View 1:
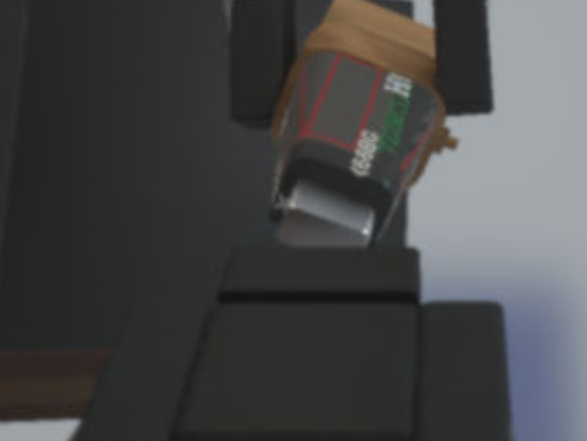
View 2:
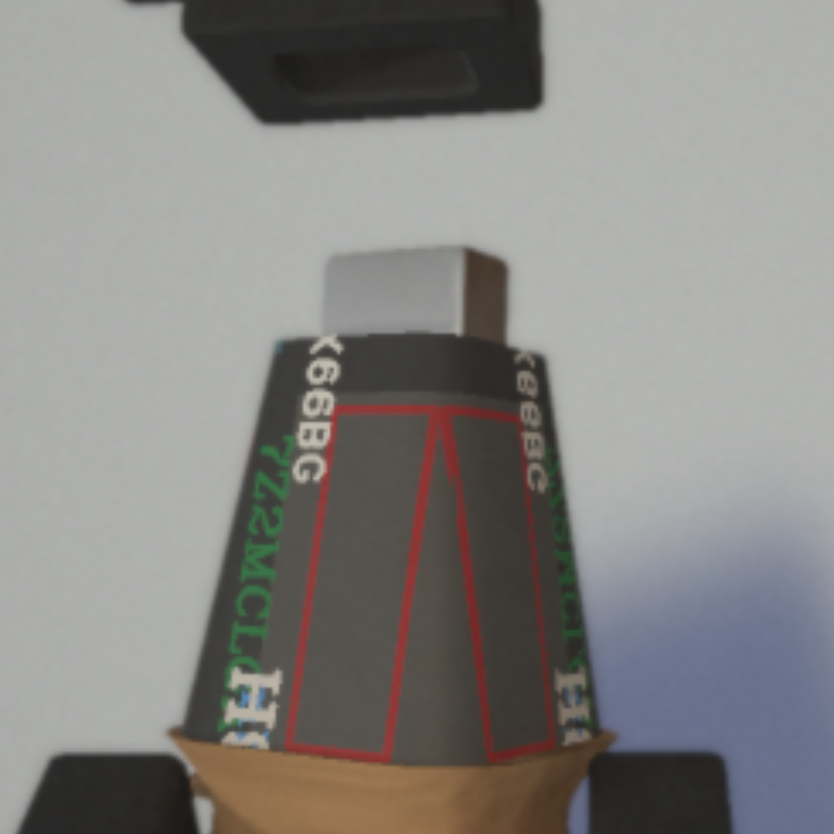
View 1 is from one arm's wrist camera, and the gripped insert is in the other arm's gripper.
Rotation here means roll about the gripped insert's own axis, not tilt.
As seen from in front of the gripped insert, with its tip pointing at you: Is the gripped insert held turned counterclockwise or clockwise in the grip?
Clockwise
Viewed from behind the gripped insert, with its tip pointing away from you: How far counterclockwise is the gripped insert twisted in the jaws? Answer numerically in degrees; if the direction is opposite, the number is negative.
27
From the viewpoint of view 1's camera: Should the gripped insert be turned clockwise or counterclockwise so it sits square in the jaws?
Counterclockwise
